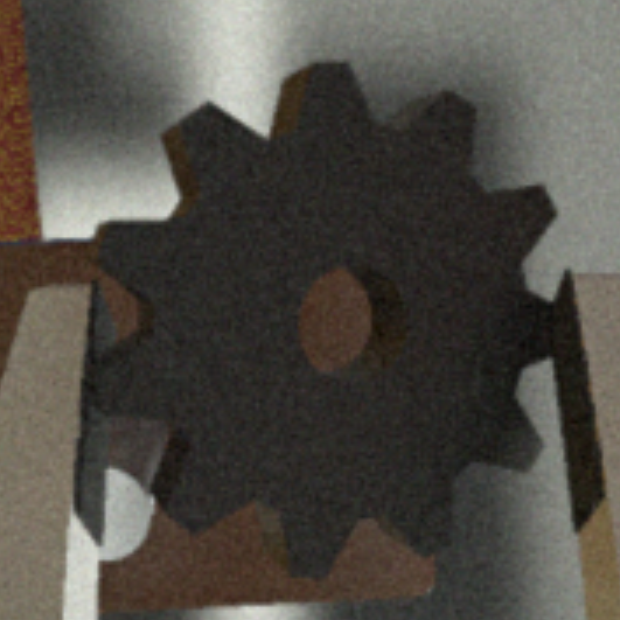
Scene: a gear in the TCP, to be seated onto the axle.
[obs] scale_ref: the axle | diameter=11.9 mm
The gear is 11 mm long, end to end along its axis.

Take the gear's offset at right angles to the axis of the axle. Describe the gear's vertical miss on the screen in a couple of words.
Too far up
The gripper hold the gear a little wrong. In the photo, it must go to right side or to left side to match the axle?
Left side
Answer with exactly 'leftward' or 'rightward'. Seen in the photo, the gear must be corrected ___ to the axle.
leftward
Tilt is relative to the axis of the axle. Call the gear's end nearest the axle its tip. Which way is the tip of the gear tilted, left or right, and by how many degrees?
Left, 13 degrees
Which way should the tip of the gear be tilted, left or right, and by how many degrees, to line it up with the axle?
Right, 13 degrees
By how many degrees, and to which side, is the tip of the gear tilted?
13° to the left
